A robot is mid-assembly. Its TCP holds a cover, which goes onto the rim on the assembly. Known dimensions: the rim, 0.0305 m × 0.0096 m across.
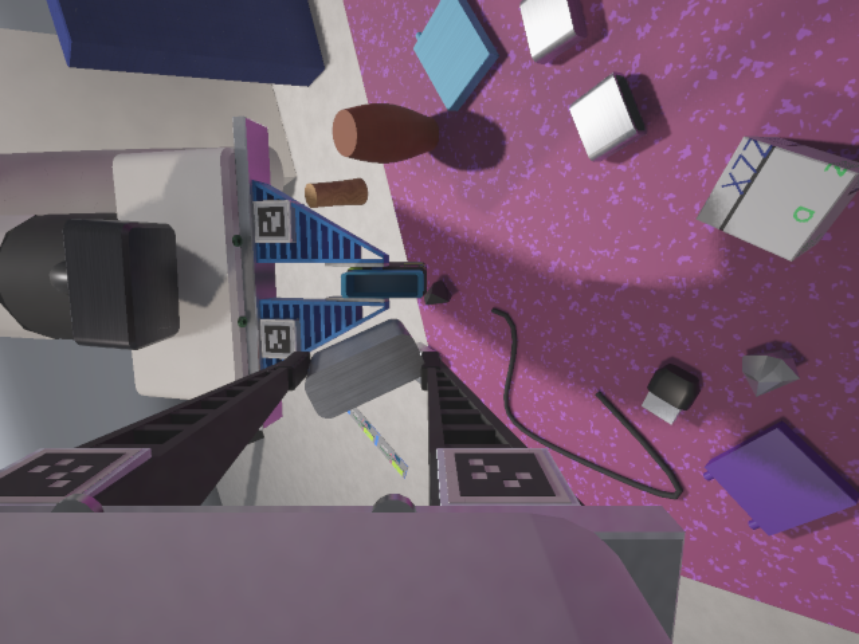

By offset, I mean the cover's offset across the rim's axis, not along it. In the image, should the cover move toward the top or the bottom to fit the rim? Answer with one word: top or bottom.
top

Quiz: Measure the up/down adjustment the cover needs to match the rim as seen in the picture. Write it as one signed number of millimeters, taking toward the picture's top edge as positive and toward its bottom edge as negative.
+24 mm

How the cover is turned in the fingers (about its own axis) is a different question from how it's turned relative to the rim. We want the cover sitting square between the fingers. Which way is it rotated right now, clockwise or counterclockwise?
Right now it's rotated counterclockwise, by 23°.

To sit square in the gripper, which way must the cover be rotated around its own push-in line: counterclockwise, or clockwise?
It must be rotated clockwise, by 23 degrees.

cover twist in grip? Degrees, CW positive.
-23°

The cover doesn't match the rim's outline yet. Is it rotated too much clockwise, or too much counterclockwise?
It's rotated too much counterclockwise.

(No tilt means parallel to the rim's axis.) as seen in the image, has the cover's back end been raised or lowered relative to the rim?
it's been lowered.

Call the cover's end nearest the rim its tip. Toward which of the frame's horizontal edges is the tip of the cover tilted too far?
Toward the top edge

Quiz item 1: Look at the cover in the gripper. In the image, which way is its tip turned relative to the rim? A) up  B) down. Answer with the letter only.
A

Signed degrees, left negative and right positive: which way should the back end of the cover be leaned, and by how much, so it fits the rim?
-10°

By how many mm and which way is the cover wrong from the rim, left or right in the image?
7 mm left

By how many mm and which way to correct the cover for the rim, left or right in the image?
7 mm right
